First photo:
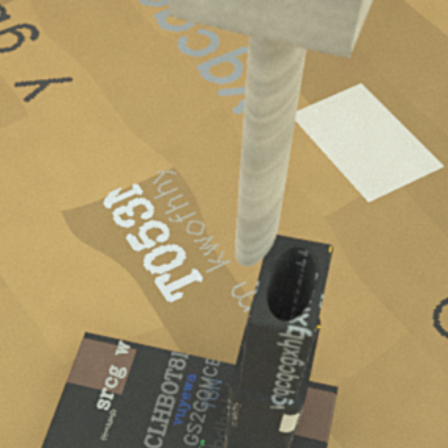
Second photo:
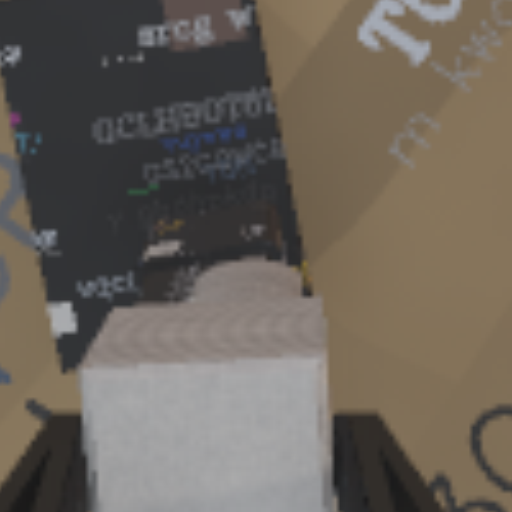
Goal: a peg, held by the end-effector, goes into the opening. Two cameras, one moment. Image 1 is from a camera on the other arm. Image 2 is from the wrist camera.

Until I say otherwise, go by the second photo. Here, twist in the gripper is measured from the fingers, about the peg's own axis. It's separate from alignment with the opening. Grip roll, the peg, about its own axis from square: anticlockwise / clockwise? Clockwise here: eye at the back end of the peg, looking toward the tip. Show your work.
Across its tip, its midline runs from (196, 286) to (301, 280)
Square in the fingers, that would run from (196, 282) to (301, 284)
So it's rolled about 4° anticlockwise
=> Anticlockwise

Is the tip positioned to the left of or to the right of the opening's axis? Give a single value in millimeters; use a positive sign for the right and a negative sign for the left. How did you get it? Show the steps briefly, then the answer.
Tip at (249, 283), opening at (207, 346)
Gap along the axis ≈ 2.0 mm
Pushed straight in, it lands at (249, 280)
Its miss has a component of 41.6 px to the right
Scale that way ≈ 6.81 px/mm
Offset = 41.6 / 6.81 = 6.1 mm
=> 6.1

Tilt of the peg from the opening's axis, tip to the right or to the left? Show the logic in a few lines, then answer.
Tip at (249, 283)
50 mm back along its center line: (225, 401)
If it were straight, that would be at (247, 396)
The difference has a component of 21.2 px to the left
At about 9.45 px/mm, that's 21.2 / 9.45 = 2.2 mm
Its back end leans asin(2.2 / 50) = 3° that way, so its tip points to the right
=> Right

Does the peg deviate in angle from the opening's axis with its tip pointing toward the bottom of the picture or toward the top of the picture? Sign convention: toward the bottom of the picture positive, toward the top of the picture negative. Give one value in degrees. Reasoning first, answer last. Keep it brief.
Tip at (249, 283)
50 mm back along its center line: (225, 401)
If it were straight, that would be at (247, 396)
The difference has a component of 4.9 px toward the bottom of the picture
At about 9.3 px/mm, that's 4.9 / 9.3 = 0.5 mm
Its back end leans asin(0.5 / 50) = 1° that way, so its tip points toward the top of the picture
=> -1

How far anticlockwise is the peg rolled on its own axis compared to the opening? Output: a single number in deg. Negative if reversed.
-7

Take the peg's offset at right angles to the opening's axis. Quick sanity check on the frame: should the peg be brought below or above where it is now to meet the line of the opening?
Below

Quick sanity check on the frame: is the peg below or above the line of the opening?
Above
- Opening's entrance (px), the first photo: (291, 281)
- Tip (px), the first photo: (257, 233)
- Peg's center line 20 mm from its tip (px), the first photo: (265, 158)
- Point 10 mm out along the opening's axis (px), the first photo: (298, 247)
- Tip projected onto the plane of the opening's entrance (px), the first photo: (256, 240)
